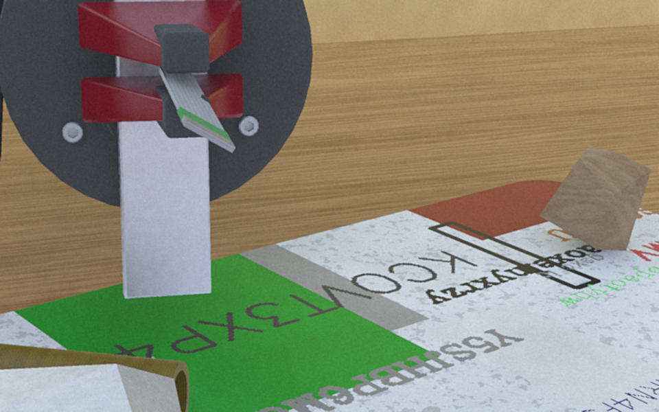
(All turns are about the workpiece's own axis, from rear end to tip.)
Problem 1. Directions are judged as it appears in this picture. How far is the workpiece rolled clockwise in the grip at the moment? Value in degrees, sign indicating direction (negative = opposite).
31
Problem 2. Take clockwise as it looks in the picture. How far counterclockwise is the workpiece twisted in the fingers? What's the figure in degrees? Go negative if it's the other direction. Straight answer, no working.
-31
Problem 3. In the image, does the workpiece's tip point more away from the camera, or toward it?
Toward
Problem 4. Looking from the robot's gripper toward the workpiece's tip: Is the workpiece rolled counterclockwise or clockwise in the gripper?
Counterclockwise
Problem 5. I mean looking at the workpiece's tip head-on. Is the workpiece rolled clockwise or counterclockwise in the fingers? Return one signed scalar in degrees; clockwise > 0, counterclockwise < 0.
31
